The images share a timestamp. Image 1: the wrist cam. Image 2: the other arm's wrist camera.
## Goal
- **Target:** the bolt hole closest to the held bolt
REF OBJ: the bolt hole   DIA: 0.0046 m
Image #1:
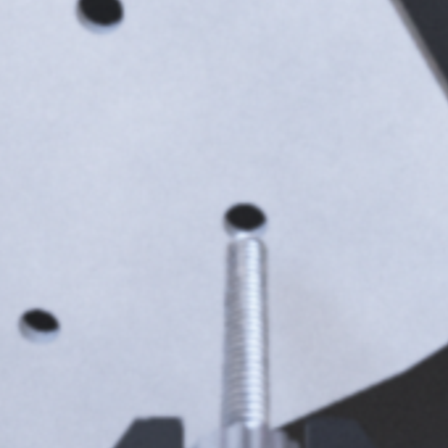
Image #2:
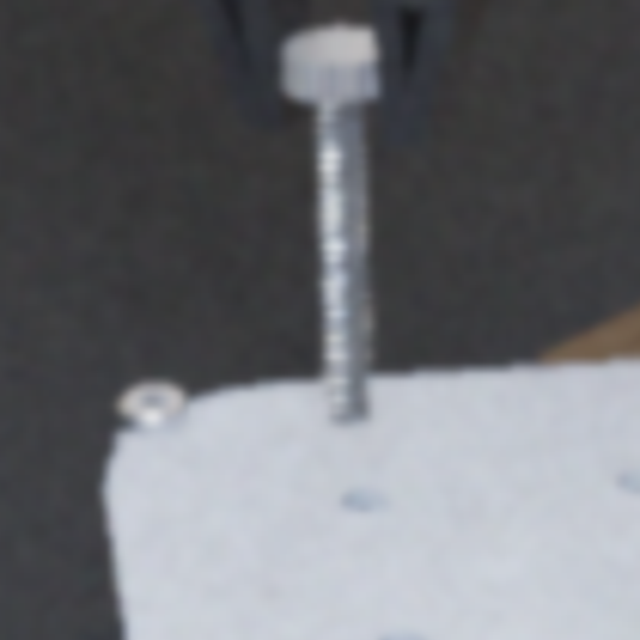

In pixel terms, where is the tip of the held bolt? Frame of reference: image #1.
(246, 249)

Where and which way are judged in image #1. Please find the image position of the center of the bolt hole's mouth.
(245, 222)

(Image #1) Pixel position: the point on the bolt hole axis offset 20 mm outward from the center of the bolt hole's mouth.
(230, 335)

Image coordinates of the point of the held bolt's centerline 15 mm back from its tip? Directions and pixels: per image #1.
(245, 348)

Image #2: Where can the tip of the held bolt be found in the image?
(349, 419)

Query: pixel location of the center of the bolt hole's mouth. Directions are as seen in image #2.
(366, 500)

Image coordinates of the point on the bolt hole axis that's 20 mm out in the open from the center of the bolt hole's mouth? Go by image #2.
(367, 294)

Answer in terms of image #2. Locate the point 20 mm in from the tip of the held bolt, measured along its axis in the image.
(343, 198)

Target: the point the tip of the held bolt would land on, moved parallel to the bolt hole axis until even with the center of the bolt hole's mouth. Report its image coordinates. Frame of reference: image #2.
(349, 509)

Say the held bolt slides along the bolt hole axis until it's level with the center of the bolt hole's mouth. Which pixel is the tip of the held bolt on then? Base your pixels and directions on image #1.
(252, 204)

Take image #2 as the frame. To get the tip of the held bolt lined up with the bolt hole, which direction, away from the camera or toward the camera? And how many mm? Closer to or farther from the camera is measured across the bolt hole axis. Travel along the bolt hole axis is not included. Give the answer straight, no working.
1.7 mm away

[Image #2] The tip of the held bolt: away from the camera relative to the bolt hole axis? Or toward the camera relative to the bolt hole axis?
toward

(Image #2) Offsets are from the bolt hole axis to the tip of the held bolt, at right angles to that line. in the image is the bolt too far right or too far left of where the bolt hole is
too far left

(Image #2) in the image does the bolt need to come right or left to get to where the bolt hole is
right

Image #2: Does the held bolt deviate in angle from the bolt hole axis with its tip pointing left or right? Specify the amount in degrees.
2 deg right

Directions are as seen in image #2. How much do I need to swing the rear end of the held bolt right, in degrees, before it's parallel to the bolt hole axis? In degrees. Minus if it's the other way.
2

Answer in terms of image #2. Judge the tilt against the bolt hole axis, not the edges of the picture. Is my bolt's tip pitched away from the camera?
No.

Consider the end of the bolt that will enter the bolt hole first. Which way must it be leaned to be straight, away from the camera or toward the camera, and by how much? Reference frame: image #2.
Away from the camera, 4°

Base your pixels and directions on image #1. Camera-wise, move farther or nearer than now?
Farther

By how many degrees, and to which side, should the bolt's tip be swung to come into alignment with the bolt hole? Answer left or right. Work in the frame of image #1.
4 degrees, right

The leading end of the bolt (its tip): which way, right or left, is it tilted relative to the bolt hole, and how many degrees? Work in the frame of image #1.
Left, 4°
